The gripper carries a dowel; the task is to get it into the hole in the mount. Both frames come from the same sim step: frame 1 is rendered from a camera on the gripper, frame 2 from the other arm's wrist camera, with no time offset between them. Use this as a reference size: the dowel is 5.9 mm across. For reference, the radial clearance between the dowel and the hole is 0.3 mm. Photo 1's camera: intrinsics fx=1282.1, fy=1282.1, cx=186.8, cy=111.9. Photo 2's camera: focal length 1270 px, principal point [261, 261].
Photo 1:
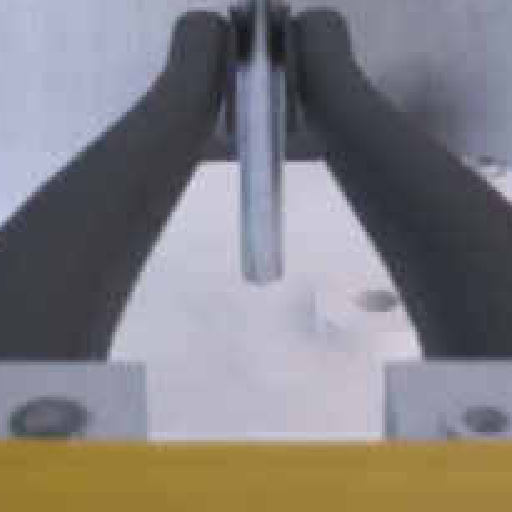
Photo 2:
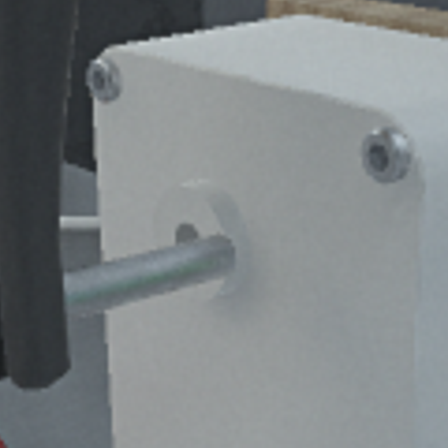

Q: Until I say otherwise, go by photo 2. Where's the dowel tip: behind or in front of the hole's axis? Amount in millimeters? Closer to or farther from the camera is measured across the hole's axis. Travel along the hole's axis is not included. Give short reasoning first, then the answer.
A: Photo 2: tip at [225, 254], hole at [188, 243]
Photo 1: tip at [262, 276], hole at [376, 300]
Let g be the gap along the axis, d the offset away from photo 2's camera, and s the offset downward in photo 2
s ≈ 3.0 mm
In photo 2 it looks -4.2 mm out along the axis: 0.82 g + 0.58 d - 0.01 s = -4.2
In photo 1 it looks -15.7 mm across the axis (right is positive): 0.86 d - 0.51 s = -15.7
Solving: g = 6.6 mm, d = -16.5 mm
Answer: 16.5 mm in front

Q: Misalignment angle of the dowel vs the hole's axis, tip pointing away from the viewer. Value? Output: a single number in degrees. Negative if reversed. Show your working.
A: Tip at [225, 254]
20 mm back along its center line: [101, 287]
If it were straight, that would be at [102, 293]
The difference has a component of 0.9 px toward the viewer
At about 4.17 px/mm, that's 0.9 / 4.17 = 0.2 mm
Its tail end leans asin(0.2 / 20) = 1° that way, so its tip points away from the viewer
Answer: +1
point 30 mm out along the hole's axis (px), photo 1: [381, 105]
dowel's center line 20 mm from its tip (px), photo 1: [261, 146]
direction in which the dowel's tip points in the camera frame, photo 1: [0.03, 0.91, 0.41]
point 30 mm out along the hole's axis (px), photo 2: [12, 296]
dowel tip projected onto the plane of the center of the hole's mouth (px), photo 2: [261, 242]
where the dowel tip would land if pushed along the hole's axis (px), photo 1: [262, 317]

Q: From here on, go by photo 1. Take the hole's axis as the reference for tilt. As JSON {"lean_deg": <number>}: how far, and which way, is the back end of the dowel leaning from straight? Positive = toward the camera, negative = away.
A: {"lean_deg": 2}

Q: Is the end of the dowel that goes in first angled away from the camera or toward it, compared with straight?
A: away
